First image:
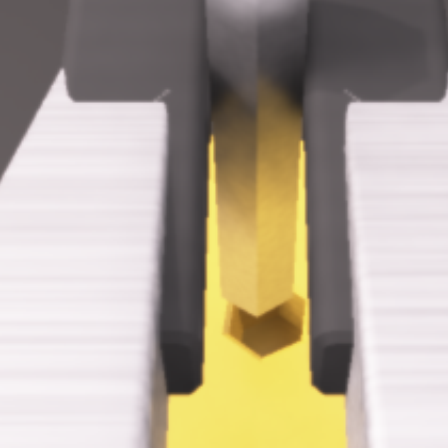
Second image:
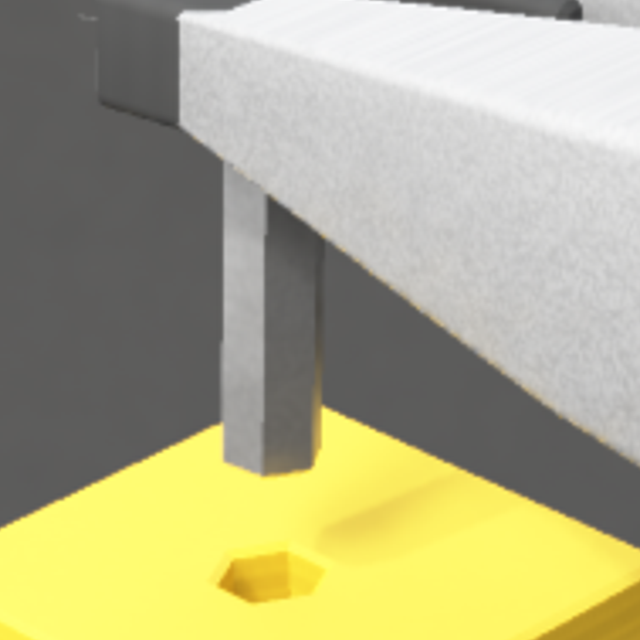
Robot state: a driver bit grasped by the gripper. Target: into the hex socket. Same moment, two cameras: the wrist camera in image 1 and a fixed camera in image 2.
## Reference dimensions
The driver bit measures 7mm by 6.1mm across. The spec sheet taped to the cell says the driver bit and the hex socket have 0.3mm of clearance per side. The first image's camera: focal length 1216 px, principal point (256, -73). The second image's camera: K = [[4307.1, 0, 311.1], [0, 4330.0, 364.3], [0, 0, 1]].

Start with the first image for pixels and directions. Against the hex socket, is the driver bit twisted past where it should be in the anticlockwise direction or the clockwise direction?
anticlockwise

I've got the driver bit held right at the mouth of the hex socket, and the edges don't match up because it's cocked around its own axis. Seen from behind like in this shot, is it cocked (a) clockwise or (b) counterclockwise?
b

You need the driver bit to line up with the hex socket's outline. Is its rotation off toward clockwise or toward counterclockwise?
It's off toward counterclockwise.

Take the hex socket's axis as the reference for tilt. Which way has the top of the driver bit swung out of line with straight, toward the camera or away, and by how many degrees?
Toward the camera, 2°

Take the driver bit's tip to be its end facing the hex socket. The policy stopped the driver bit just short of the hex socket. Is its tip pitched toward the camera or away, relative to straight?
Its tip is pitched away from the camera.

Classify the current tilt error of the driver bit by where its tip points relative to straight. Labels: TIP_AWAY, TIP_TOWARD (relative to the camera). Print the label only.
TIP_AWAY

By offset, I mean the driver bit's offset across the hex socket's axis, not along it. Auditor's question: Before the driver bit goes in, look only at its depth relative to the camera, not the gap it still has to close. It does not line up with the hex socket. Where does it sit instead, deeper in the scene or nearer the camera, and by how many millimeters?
Nearer the camera, 0.8 mm

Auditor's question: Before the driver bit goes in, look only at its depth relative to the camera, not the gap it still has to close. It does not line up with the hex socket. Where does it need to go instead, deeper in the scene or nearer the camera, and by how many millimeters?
Deeper in the scene, 0.8 mm

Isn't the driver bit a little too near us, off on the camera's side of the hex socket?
Yes

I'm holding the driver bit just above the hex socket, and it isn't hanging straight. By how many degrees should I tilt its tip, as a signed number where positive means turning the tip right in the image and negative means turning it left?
5°

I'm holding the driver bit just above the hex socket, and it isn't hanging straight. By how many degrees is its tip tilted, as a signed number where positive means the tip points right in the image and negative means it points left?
-5°
